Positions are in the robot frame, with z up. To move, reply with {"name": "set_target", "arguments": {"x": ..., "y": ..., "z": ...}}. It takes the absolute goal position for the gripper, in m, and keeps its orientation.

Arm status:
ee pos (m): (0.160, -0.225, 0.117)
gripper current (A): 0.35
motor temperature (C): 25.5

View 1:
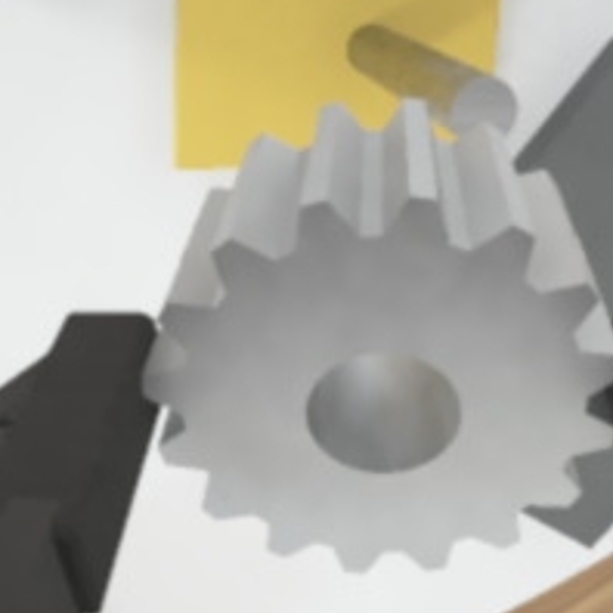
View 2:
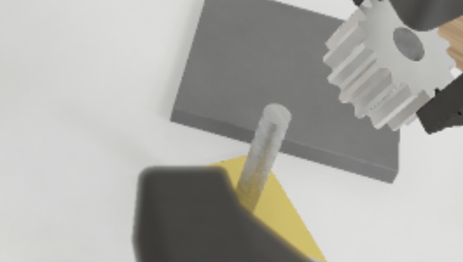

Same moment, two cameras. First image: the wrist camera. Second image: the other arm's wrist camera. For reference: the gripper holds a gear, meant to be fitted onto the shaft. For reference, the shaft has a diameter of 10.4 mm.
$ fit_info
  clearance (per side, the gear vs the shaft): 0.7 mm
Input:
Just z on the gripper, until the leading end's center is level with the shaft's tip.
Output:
{"name": "set_target", "arguments": {"x": 0.160, "y": -0.225, "z": 0.075}}
